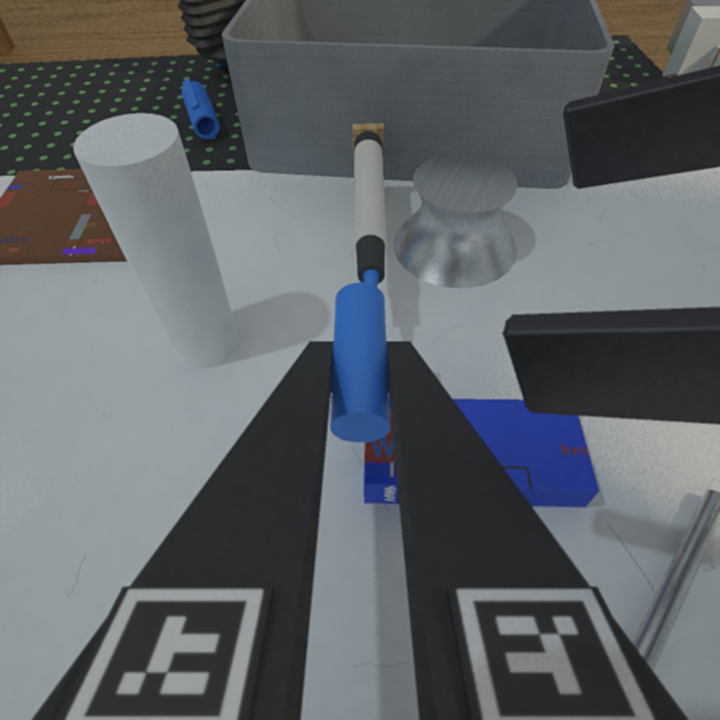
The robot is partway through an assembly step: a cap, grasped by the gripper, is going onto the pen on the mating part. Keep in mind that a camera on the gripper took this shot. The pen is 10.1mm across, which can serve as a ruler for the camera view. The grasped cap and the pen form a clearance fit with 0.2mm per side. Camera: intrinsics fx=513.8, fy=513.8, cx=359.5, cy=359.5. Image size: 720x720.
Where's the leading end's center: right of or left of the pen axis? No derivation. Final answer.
left

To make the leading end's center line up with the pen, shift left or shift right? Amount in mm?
right, 3.5 mm

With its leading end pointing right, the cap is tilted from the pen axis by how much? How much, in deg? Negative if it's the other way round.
0

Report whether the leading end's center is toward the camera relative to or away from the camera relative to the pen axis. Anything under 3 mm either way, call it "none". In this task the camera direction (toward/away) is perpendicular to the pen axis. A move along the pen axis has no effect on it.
toward

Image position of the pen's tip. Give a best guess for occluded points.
[371, 296]

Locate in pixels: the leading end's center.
[359, 299]

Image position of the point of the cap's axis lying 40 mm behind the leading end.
[360, 424]

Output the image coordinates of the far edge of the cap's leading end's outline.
[360, 316]

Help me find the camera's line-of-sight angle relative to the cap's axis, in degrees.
46 degrees

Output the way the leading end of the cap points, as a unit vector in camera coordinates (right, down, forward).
[0.00, -0.80, 0.60]

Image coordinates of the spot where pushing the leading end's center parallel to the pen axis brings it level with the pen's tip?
[359, 266]
